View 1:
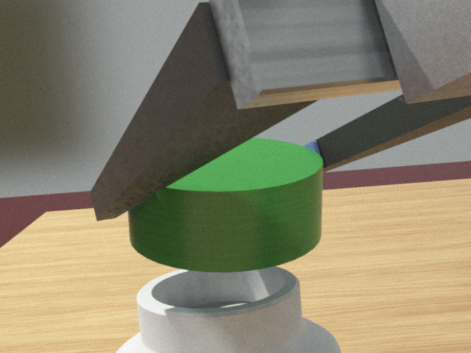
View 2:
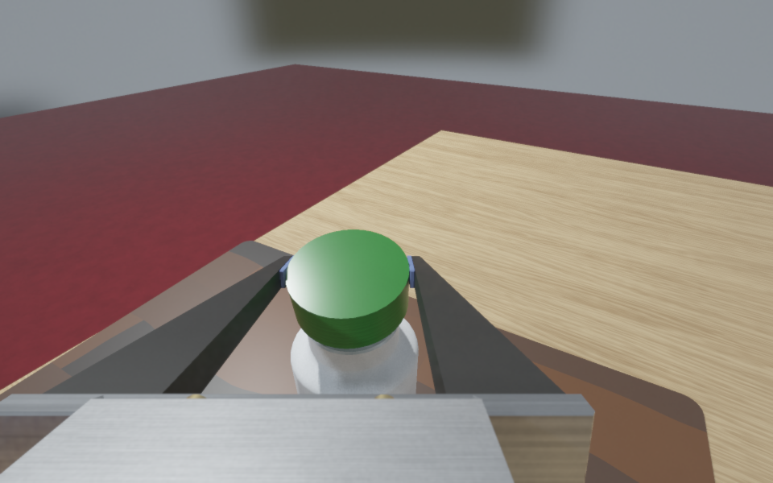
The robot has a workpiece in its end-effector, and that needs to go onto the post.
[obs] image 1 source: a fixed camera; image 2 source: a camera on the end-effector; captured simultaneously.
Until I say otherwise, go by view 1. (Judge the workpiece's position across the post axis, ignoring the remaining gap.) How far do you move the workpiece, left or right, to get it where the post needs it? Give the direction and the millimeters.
3.6 mm left
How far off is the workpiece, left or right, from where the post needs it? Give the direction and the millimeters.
3.6 mm right
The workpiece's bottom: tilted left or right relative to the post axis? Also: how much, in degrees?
3° left
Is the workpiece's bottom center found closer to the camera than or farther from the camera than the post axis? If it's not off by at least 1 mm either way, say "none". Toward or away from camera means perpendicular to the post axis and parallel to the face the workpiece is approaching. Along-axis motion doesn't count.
Closer
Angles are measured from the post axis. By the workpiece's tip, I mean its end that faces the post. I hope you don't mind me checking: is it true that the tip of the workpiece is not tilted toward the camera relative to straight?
Yes
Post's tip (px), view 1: (218, 285)
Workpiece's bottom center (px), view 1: (225, 232)
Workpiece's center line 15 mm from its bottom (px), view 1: (224, 184)
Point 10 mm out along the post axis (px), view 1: (215, 253)
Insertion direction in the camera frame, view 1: [0.08, 0.98, 0.16]
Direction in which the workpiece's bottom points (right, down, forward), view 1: [0.02, 0.96, 0.29]
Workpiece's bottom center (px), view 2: (351, 299)
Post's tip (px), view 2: (352, 316)
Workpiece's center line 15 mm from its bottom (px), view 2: (349, 279)
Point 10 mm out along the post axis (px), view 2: (351, 302)
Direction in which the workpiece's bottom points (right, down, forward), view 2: [0.02, 0.75, 0.66]
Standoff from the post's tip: 17.1 mm
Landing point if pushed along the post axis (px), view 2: (353, 324)
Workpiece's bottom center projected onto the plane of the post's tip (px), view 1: (230, 288)
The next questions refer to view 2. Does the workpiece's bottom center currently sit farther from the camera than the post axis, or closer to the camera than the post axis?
Closer
